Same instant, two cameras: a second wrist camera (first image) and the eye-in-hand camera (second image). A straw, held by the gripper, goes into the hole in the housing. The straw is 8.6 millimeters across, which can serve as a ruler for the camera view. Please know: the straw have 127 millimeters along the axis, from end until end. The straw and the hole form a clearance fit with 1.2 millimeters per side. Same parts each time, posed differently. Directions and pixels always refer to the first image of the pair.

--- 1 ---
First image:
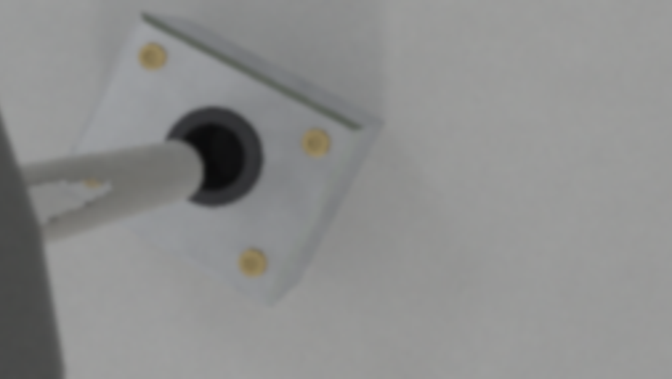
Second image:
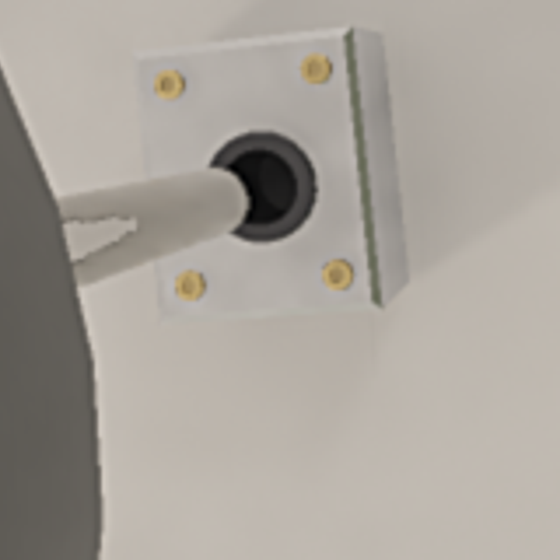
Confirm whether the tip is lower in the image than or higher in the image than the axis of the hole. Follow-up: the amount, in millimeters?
1 mm lower

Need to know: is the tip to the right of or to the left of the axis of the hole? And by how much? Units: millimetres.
0 mm

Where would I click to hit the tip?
(171, 171)

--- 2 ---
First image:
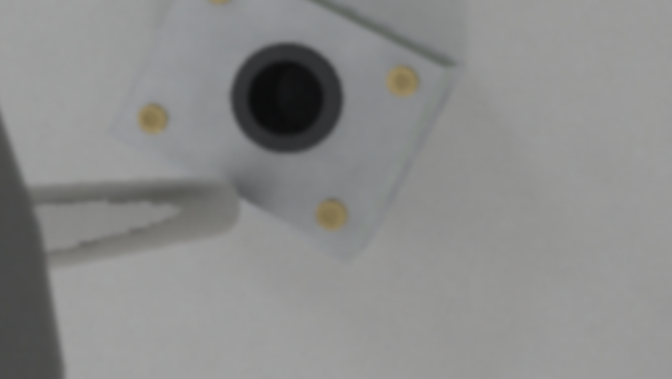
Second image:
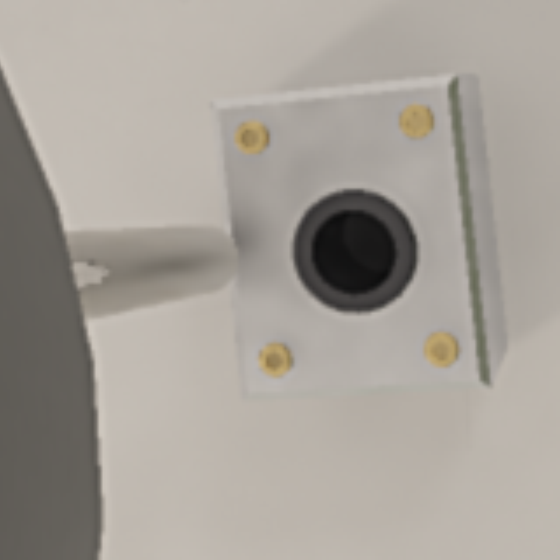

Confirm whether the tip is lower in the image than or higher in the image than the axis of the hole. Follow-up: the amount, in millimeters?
15 mm lower

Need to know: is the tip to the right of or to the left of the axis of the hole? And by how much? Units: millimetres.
9 mm left

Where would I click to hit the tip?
(210, 206)

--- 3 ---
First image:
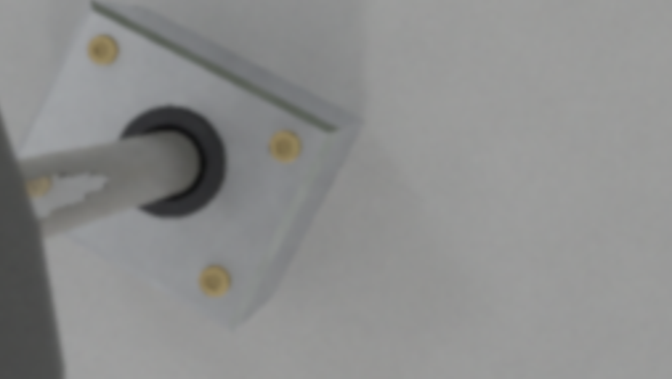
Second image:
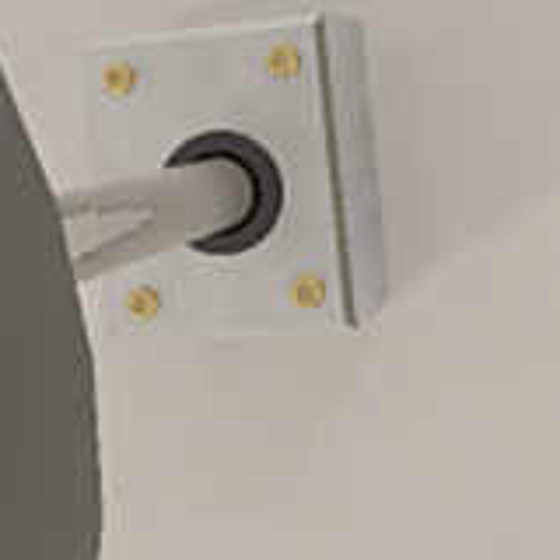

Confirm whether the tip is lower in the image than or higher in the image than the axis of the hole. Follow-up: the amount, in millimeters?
0 mm

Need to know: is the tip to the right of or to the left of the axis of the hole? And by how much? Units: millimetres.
0 mm

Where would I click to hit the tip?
(167, 162)
